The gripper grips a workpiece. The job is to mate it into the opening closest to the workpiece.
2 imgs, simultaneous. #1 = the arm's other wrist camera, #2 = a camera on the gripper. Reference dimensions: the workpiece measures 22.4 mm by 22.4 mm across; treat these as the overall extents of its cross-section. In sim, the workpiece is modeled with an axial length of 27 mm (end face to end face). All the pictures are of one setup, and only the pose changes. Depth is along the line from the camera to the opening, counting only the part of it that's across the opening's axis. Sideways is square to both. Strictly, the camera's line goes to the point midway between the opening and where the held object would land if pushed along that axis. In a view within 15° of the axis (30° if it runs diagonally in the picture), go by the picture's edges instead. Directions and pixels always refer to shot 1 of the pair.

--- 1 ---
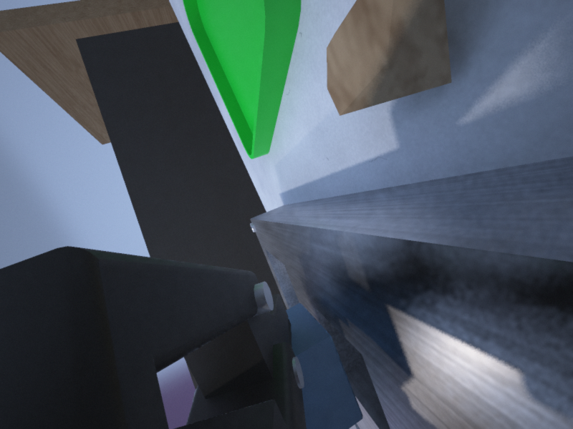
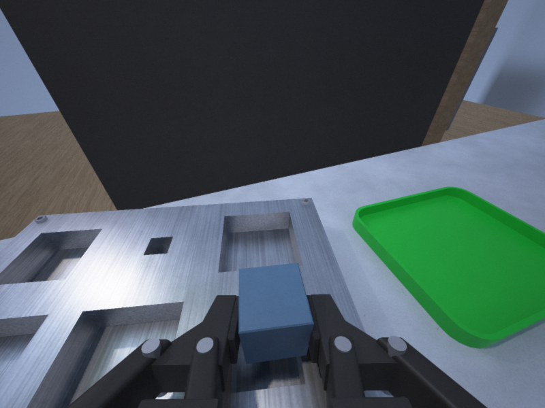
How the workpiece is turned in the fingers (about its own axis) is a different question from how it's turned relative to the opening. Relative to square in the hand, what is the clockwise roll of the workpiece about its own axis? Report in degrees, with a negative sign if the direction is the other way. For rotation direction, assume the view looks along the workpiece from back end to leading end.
-7
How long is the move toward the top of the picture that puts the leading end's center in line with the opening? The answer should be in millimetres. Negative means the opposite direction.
-6.1
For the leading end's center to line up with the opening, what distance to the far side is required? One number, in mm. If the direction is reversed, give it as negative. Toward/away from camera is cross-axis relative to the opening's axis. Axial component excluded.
-2.1
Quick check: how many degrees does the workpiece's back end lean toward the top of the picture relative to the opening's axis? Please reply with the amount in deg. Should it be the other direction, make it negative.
0

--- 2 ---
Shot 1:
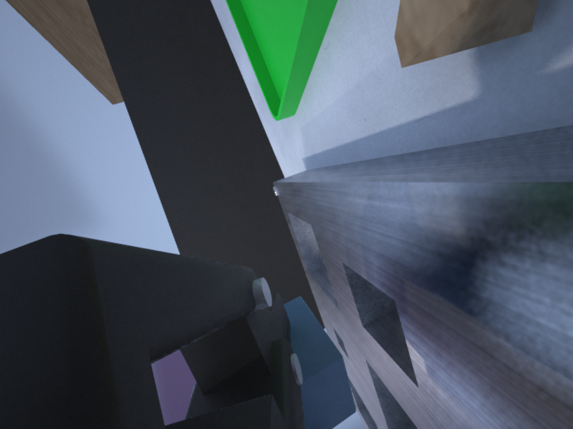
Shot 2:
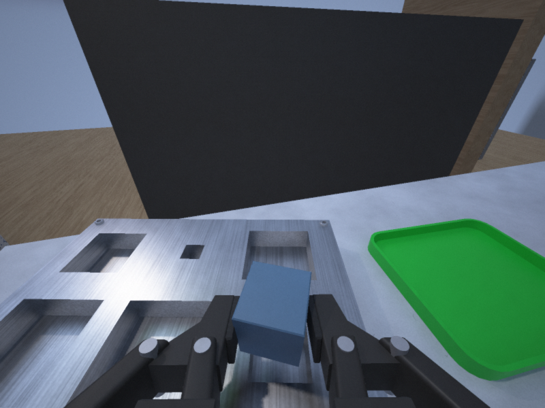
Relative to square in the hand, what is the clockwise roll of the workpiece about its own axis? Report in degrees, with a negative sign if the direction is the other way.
13
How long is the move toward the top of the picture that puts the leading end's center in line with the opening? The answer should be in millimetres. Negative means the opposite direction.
1.7
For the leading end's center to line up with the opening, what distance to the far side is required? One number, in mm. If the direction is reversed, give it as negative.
-1.2
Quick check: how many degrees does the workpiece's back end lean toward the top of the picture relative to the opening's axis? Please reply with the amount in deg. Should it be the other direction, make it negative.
-3

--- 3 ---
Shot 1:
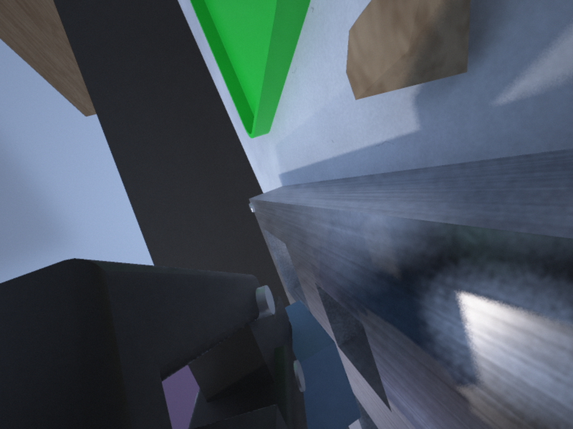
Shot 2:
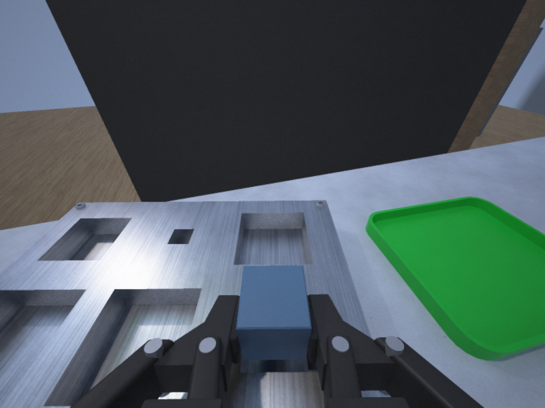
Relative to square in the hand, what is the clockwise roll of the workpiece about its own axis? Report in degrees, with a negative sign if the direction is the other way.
0
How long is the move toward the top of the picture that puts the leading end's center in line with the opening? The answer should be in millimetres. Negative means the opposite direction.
0.0
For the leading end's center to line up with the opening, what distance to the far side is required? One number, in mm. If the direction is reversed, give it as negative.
0.0
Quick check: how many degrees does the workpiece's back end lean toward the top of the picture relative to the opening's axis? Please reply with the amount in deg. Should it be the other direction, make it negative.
0

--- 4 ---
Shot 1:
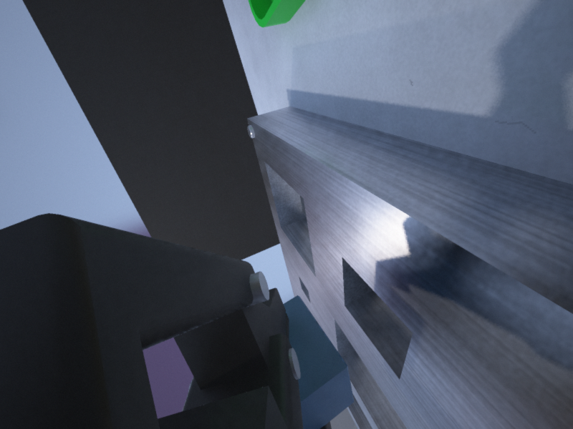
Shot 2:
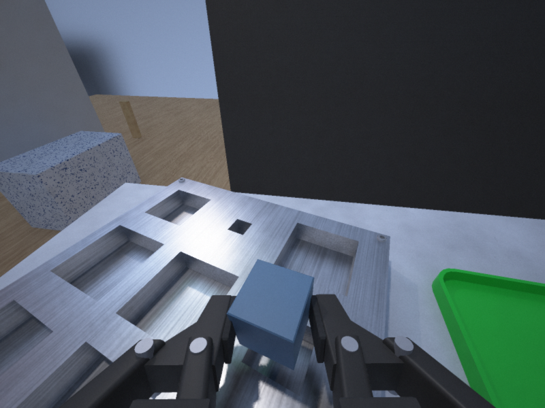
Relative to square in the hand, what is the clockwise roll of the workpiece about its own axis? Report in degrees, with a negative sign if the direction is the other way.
24
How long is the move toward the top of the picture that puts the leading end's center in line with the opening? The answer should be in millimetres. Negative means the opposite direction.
1.1
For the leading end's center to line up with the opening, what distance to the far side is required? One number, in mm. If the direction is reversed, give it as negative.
-2.4
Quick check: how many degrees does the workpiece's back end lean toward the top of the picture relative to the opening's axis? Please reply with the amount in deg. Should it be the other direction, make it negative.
-5

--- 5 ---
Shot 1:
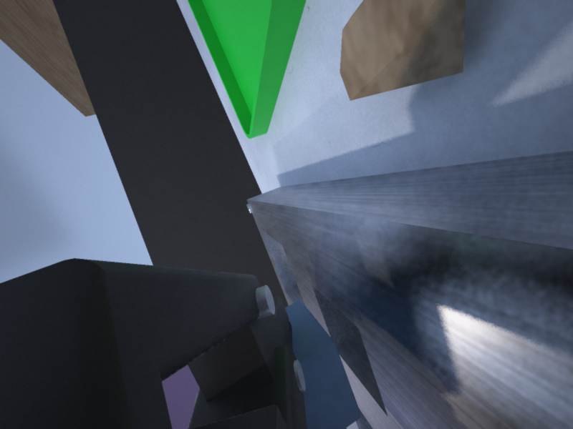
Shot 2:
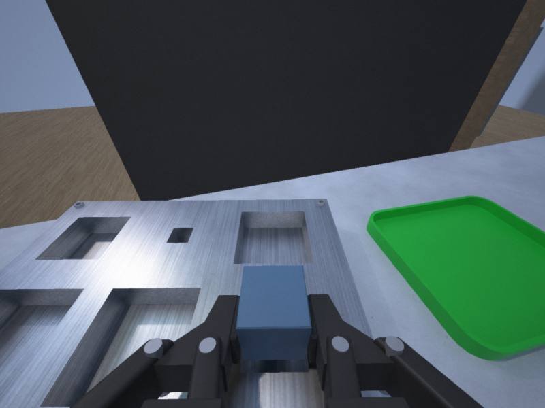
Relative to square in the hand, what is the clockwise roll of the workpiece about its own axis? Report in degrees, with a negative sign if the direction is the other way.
0
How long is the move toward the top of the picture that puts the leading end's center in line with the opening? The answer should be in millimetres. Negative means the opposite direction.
-0.2
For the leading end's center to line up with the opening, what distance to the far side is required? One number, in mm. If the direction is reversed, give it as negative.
-0.3
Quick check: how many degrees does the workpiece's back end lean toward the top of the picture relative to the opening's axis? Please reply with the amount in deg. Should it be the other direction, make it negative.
0

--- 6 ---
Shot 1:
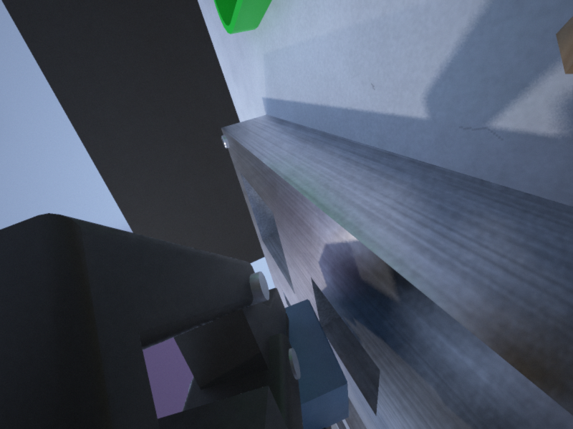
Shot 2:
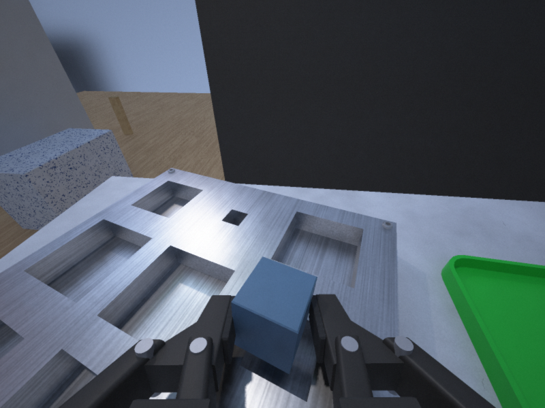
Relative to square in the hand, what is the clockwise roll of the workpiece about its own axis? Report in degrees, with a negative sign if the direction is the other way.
24
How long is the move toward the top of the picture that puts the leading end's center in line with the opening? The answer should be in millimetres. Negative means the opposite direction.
0.8
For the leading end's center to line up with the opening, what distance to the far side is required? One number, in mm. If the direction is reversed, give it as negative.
-6.0
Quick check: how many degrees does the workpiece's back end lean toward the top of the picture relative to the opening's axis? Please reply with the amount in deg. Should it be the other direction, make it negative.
7
